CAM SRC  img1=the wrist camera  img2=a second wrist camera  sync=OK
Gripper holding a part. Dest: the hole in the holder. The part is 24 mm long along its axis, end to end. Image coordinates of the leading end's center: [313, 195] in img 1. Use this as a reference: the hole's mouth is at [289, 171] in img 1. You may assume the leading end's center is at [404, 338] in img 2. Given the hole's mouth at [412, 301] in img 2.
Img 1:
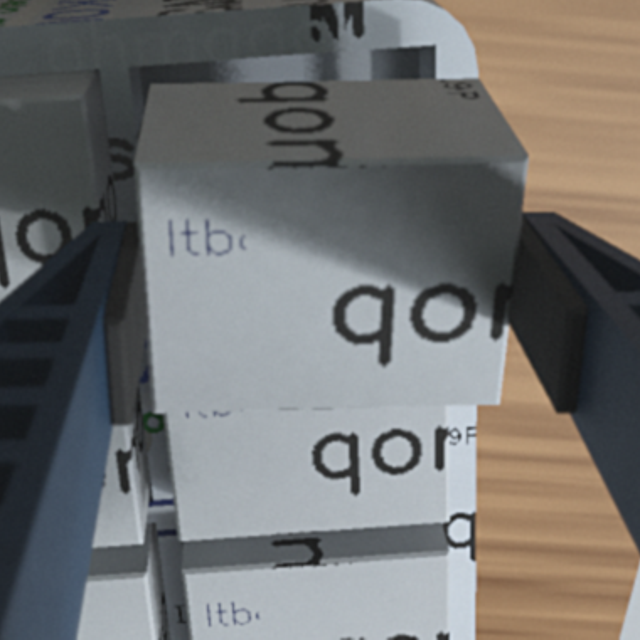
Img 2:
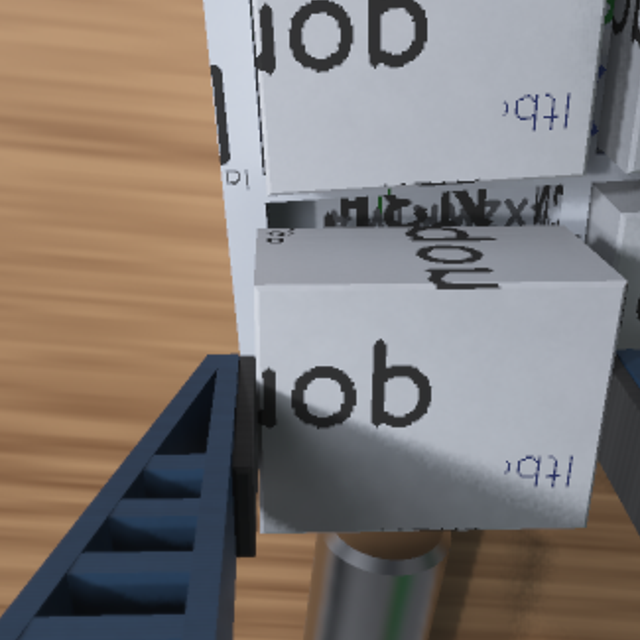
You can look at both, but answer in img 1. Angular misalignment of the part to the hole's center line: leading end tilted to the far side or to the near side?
Near side

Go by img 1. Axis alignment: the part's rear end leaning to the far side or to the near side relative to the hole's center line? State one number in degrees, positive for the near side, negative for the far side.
-6

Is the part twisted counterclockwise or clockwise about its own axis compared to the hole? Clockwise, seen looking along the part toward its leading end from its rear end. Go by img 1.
Clockwise
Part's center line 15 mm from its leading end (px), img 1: [322, 253]
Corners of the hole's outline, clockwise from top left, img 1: [128, 66], [436, 44], [438, 268], [153, 289]
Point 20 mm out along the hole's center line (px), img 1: [298, 226]
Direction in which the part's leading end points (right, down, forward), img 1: [-0.02, -0.43, 0.90]
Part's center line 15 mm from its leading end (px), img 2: [421, 384]
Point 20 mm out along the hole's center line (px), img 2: [433, 368]
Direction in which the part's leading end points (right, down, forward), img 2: [-0.03, -0.42, 0.90]
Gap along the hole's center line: 10.8 mm
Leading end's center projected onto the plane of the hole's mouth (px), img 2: [395, 304]
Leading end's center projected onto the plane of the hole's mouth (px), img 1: [307, 167]

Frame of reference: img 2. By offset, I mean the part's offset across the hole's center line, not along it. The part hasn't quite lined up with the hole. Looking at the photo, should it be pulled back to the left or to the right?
It should be pulled back to the right.

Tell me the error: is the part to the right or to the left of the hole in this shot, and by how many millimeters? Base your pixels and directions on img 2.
To the left, 2.6 millimeters

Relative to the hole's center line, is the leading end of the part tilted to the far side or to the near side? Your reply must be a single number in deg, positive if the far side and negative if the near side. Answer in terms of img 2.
6

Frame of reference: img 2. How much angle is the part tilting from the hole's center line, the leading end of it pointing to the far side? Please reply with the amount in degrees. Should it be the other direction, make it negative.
6
